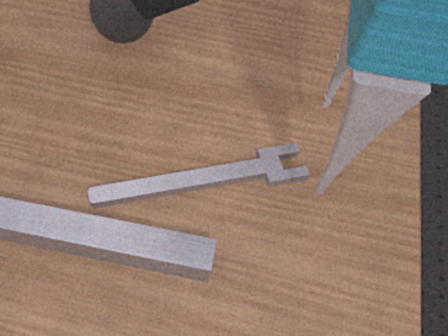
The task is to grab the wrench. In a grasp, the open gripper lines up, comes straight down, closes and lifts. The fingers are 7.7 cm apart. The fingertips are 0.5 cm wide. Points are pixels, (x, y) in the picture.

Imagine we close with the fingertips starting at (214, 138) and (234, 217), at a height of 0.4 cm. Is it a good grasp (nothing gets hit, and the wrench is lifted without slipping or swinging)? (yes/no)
yes
